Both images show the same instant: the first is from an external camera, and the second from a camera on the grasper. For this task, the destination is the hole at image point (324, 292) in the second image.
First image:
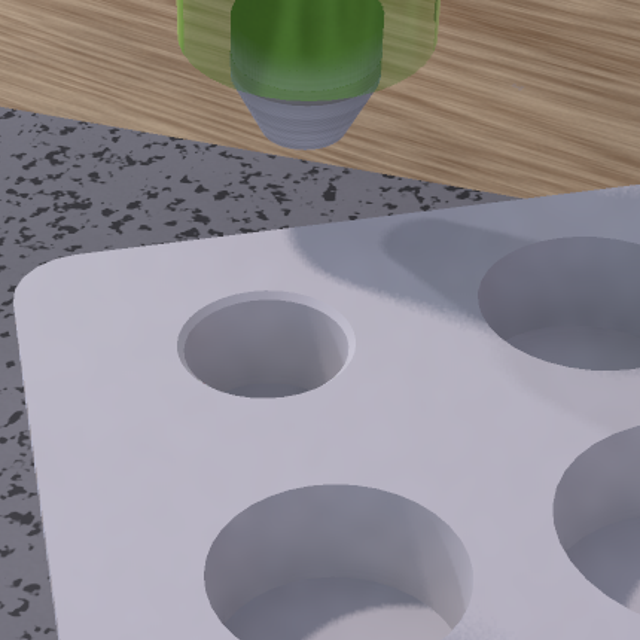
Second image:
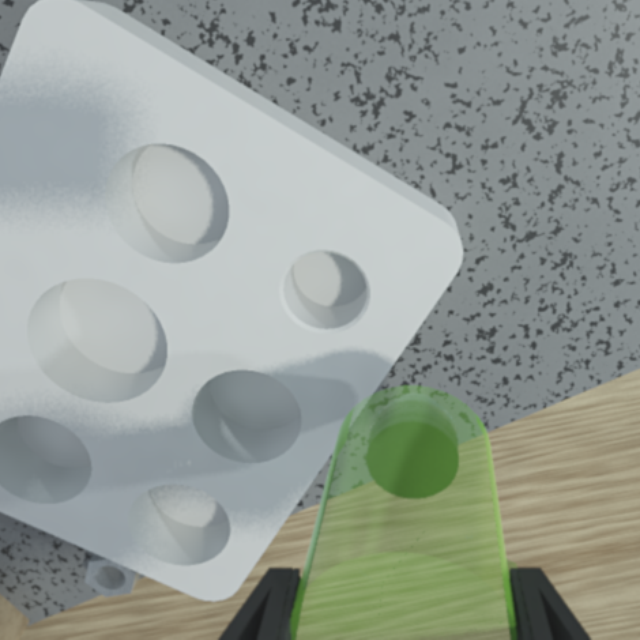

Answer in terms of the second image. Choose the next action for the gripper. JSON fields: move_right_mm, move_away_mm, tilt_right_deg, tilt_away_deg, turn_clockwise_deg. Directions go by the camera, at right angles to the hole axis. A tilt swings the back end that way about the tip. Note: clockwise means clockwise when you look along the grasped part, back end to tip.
{"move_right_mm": -27.8, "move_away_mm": -26.9, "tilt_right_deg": 3, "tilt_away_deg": 0, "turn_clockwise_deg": 0}
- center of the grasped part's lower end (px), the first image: (303, 126)
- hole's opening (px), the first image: (265, 342)
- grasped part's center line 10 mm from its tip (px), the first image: (305, 68)
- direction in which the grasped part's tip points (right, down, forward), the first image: [0.04, 0.76, 0.65]
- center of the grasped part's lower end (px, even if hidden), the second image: (415, 413)
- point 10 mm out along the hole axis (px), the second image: (319, 308)
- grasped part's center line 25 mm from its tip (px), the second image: (411, 478)
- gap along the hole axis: 11.6 mm
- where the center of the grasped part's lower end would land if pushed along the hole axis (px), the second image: (414, 389)
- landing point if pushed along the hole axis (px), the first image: (304, 191)

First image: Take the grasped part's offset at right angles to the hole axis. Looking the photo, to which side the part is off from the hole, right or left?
Right

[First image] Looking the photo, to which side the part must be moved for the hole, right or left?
Left
